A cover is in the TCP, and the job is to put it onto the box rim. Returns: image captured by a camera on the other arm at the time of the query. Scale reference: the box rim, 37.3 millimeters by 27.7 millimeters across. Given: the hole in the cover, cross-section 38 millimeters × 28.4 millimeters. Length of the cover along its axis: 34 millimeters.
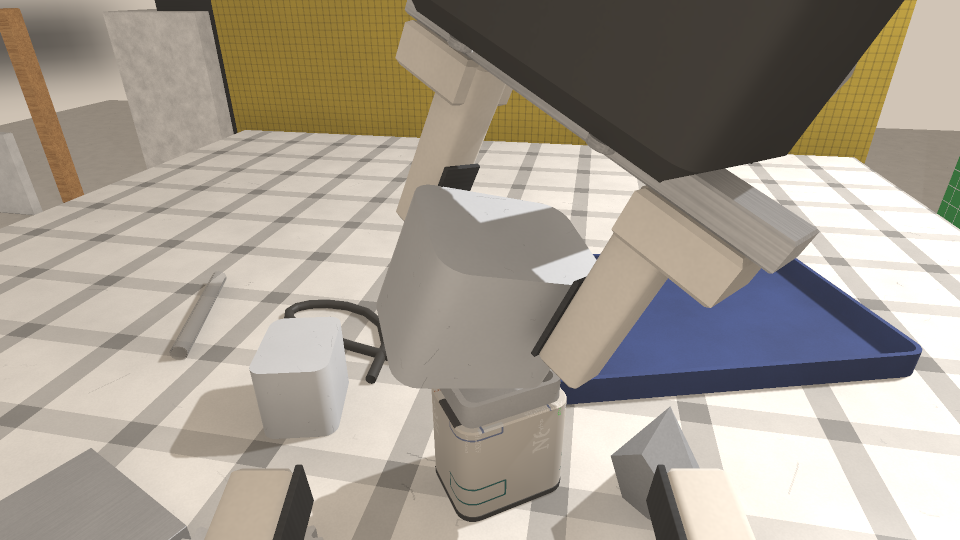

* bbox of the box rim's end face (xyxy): [434, 337, 565, 410]

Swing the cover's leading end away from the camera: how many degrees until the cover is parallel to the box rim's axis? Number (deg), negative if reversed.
-9

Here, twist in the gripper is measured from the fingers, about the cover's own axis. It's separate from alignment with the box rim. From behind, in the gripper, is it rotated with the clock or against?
with

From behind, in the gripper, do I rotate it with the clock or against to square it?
against
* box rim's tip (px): (498, 370)
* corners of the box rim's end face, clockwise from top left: (434, 362), (526, 337), (565, 379), (465, 410)
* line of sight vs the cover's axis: 49 degrees

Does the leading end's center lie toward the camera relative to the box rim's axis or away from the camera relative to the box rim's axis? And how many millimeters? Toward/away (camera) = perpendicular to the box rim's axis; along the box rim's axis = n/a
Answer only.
toward, 37.7 mm

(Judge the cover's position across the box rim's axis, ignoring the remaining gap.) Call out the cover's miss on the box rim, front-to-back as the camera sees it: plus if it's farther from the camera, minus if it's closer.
-37.7 mm
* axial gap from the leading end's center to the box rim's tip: 38.7 mm

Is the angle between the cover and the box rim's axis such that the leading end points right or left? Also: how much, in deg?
left, 21 degrees
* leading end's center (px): (460, 339)
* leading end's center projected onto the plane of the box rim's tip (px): (462, 451)
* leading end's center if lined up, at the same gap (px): (499, 272)
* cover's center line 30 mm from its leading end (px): (503, 249)

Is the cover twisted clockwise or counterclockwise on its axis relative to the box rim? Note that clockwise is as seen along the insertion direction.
clockwise

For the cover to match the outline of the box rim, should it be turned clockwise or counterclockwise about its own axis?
counterclockwise

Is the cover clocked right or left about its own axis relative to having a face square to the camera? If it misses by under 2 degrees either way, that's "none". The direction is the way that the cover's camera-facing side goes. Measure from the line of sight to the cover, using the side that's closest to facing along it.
right
